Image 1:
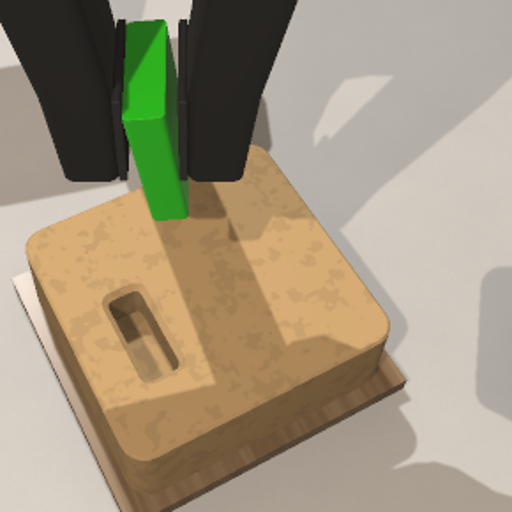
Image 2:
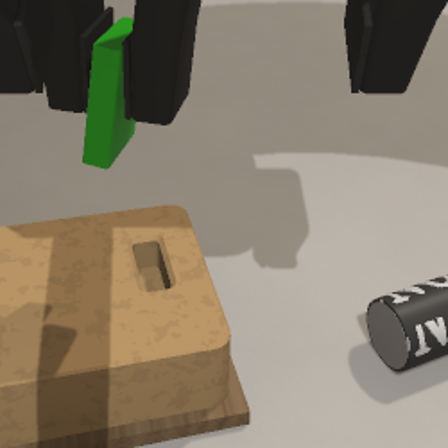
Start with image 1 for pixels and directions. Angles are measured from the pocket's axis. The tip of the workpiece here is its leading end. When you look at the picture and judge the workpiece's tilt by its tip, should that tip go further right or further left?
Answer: The tip should go further left.
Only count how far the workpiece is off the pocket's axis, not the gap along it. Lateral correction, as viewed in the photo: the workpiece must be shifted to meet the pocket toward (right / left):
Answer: Left
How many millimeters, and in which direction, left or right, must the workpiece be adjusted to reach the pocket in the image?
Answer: 7.7 mm, left
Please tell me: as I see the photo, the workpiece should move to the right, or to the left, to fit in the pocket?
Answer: To the left
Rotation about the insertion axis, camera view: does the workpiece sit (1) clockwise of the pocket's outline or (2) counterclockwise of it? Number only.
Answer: 1
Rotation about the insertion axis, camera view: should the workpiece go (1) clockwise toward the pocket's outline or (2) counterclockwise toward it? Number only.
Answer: 2
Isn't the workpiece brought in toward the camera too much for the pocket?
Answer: No
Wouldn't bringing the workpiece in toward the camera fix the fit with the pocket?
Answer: Yes
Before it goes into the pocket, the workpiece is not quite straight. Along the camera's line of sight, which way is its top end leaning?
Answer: Toward the camera
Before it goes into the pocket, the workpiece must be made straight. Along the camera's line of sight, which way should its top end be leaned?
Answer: Away from the camera
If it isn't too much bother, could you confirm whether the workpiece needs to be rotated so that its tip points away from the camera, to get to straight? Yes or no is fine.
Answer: No
